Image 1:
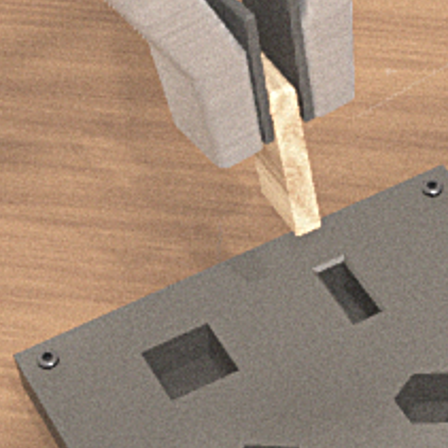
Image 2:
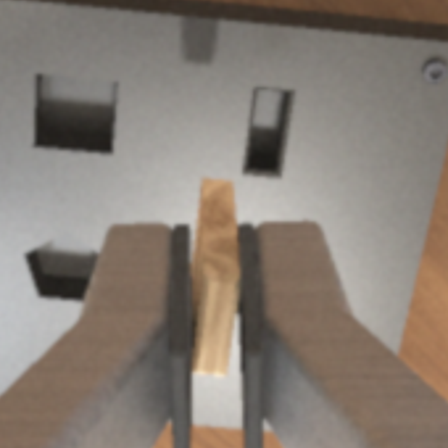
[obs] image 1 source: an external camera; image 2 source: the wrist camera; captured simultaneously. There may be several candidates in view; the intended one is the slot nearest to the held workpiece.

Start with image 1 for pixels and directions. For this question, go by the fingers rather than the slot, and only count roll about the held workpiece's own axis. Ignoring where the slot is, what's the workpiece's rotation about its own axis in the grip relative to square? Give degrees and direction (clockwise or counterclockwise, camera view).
8° clockwise

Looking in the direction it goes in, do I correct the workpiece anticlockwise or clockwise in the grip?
anticlockwise

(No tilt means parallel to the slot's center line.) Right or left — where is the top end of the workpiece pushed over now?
It is pushed over to the left.

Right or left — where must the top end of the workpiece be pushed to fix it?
It must be pushed to the right.

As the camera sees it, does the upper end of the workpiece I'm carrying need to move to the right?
Yes

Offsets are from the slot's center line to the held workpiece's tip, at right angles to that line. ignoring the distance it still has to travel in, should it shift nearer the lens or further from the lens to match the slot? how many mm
further from the lens, 6.2 mm

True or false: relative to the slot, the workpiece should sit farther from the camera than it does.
True

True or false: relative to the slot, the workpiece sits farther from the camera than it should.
False

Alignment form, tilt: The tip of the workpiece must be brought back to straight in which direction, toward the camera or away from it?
The tip must be brought back 5° away from the camera.

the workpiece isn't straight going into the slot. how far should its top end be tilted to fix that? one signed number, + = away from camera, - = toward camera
-5°

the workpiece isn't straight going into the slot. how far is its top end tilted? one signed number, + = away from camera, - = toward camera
+5°

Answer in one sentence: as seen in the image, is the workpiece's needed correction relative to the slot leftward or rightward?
Its needed correction is rightward.

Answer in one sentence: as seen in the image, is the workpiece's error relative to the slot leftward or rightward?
Its error is leftward.

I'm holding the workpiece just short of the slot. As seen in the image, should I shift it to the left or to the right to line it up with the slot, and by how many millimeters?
To the right, 8.7 mm
